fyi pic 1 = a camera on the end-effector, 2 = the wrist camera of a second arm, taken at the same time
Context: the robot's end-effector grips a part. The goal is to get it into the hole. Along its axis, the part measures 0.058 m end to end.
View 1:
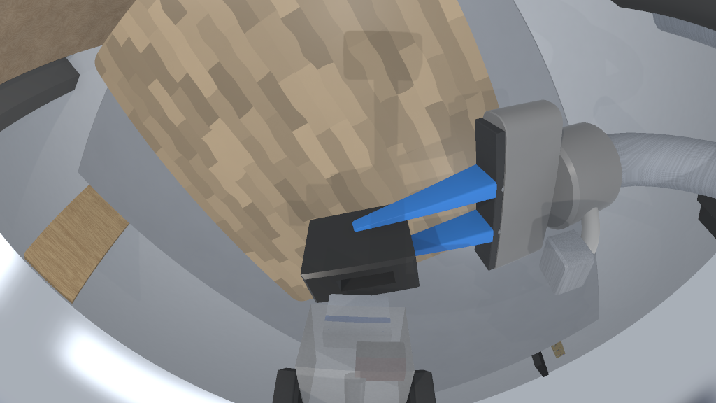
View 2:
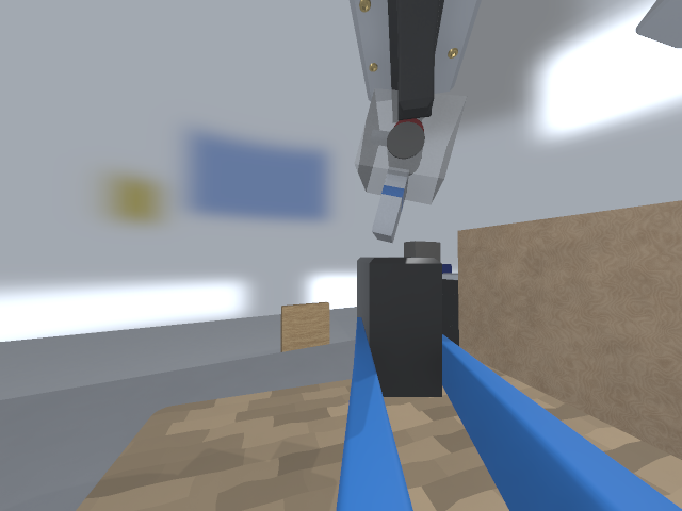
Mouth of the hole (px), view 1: (366, 281)
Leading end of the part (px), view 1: (358, 301)
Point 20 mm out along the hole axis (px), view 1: (367, 313)
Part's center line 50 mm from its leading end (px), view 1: (354, 381)
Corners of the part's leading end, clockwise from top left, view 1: (331, 293), (386, 295), (385, 308), (331, 306)
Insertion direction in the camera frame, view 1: [-0.02, -0.57, 0.82]
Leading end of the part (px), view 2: (383, 238)
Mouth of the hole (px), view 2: (392, 257)
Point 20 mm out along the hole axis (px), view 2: (392, 214)
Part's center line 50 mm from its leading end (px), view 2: (410, 138)
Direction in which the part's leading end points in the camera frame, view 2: [-0.26, 0.97, 0.01]
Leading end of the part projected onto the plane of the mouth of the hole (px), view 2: (383, 257)
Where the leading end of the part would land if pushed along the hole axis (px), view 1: (358, 287)
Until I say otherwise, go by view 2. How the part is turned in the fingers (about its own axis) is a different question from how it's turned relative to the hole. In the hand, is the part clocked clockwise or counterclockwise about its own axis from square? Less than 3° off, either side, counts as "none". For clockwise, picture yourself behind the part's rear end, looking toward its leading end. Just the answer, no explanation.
none
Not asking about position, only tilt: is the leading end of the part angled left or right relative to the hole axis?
Left
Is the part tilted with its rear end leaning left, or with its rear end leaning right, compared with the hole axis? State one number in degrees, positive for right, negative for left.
14.9
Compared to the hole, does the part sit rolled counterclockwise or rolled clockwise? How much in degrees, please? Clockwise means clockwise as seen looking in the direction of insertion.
Clockwise, 14.1°
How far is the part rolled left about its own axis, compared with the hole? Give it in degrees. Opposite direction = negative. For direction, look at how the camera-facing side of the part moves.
14.1
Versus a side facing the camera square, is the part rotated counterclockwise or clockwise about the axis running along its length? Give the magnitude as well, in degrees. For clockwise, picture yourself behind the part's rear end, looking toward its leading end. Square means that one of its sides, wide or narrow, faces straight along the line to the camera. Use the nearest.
Clockwise, 5.1°
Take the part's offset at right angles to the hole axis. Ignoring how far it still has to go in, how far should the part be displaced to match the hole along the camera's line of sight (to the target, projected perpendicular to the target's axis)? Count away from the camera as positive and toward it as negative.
-4.1 mm
